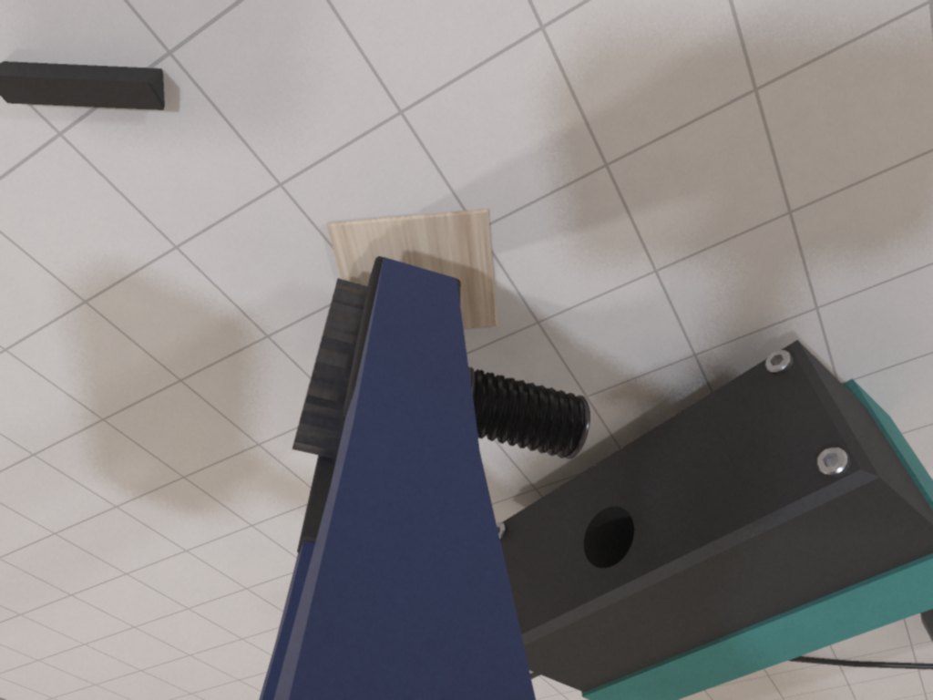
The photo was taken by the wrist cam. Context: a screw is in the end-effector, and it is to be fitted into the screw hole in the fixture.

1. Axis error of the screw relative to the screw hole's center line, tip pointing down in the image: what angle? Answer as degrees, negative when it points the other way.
-17

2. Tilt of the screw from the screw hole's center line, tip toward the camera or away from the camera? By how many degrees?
Toward, 15°

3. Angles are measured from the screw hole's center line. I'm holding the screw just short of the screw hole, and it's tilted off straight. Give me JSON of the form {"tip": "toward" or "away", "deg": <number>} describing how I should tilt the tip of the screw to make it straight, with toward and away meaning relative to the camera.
{"tip": "away", "deg": 15}

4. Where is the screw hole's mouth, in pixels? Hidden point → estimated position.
(608, 536)

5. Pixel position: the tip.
(576, 427)

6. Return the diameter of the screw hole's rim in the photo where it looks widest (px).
64 px

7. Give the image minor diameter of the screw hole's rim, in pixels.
47 px

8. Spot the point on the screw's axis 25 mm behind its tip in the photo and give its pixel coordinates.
(478, 403)

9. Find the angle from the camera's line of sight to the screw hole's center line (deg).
45°

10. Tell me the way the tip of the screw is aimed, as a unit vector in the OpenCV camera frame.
[0.94, 0.25, 0.22]

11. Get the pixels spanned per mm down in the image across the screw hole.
4.0

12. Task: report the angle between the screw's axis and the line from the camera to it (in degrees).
66°

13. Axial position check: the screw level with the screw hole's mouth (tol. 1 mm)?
No

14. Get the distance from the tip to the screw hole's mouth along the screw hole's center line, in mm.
25.9 mm

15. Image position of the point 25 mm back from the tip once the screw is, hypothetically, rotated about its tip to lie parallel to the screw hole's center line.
(501, 377)

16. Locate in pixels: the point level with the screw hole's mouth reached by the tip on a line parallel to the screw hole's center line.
(643, 472)
